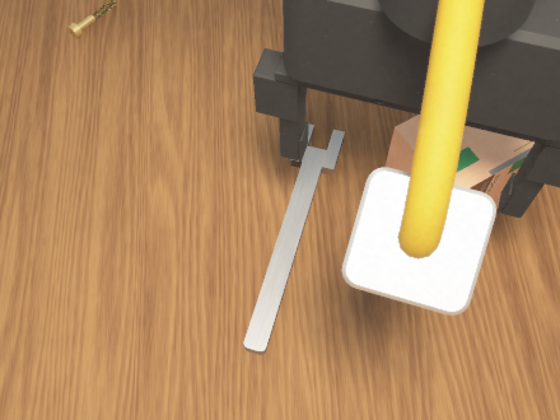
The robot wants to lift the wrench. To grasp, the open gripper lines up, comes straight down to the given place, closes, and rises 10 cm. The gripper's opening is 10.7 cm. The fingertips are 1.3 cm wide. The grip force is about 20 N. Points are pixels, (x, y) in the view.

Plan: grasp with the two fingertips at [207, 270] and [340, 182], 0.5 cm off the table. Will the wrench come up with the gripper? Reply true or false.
true
